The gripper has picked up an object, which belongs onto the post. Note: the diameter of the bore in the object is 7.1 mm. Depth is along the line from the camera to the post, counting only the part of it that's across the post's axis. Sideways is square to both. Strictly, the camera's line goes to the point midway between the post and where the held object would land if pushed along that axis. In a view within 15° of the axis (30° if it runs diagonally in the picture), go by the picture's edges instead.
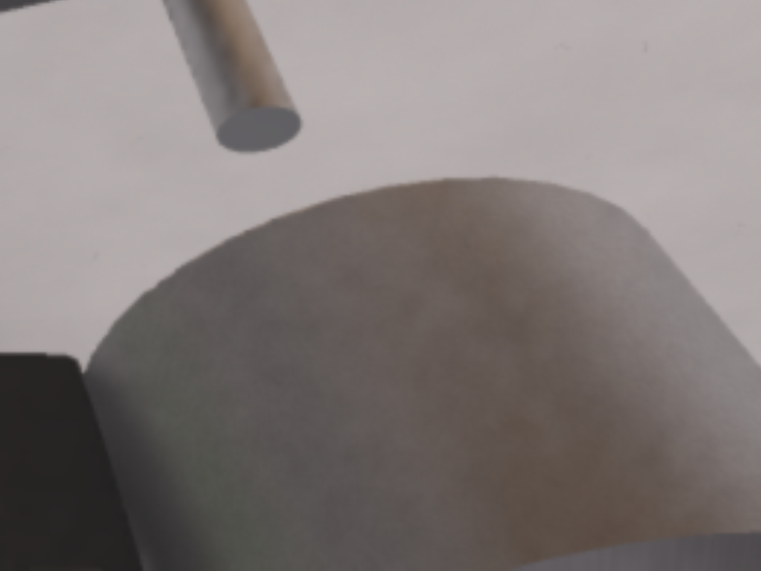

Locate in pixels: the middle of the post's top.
(258, 130)
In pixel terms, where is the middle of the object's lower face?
(359, 354)
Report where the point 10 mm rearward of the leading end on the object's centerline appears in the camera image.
(452, 519)
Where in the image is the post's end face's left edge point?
(217, 140)
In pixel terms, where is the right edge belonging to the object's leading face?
(658, 259)
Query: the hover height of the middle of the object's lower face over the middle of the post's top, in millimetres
17.0 mm
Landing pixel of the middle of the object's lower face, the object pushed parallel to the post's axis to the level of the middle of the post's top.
(260, 124)
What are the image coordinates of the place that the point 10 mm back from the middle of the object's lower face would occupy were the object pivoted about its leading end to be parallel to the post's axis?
(433, 526)
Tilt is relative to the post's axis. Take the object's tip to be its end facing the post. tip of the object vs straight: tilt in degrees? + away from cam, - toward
+2°
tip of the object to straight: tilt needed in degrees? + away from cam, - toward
-2°
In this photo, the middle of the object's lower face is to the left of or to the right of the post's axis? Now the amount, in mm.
right, 0.3 mm
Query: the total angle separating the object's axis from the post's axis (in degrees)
7 degrees
